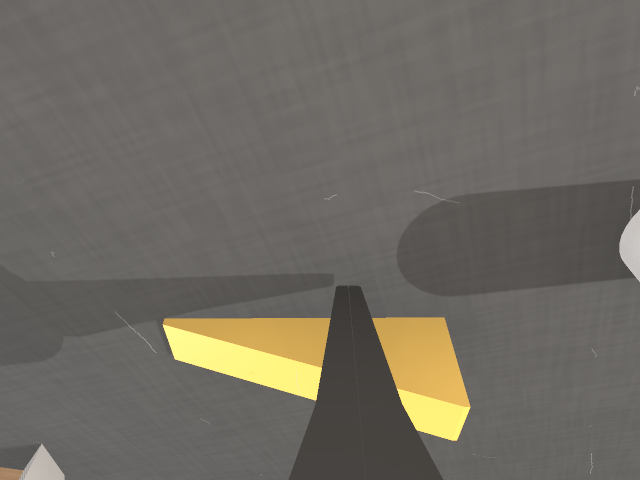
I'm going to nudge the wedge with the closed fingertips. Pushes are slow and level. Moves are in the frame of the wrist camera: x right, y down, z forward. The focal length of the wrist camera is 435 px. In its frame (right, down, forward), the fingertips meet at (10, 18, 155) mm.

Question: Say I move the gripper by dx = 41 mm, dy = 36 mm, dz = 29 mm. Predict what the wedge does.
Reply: It slides, and turns clockwise by about 25° (seen from above).

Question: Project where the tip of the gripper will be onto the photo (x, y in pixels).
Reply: (440, 367)
